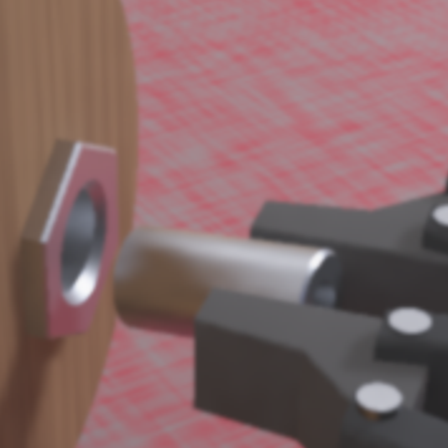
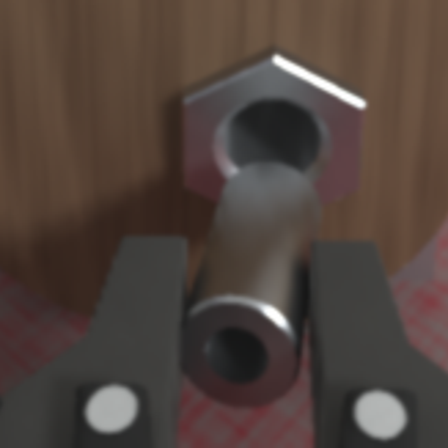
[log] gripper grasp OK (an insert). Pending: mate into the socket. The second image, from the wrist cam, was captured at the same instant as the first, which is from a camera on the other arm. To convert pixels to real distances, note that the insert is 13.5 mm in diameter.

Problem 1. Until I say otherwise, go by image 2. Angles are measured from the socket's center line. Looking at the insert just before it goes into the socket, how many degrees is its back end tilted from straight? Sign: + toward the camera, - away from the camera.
+8°
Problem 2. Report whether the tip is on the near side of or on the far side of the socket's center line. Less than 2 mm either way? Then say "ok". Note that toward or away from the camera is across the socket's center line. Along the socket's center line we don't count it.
Far side
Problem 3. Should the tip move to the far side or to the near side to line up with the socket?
Near side
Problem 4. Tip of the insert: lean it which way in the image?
Left
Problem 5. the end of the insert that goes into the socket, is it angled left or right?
right
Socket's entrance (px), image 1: (84, 242)
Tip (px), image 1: (139, 276)
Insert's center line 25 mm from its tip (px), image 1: (316, 304)
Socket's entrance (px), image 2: (272, 147)
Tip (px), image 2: (270, 208)
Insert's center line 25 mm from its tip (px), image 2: (238, 349)
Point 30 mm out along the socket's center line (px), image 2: (275, 332)
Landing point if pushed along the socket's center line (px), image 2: (270, 168)
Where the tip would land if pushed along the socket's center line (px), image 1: (84, 266)
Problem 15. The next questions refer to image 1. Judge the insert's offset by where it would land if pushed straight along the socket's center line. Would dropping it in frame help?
No
